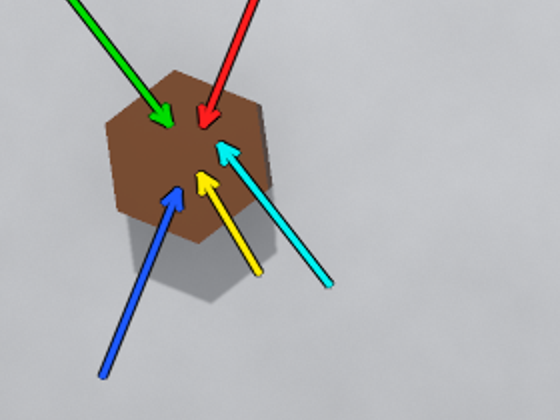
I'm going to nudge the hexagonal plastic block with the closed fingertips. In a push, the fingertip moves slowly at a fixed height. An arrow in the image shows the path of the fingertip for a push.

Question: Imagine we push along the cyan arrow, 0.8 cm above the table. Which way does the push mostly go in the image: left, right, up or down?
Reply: up

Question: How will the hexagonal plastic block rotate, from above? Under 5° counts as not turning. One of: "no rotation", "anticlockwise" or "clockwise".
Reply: anticlockwise
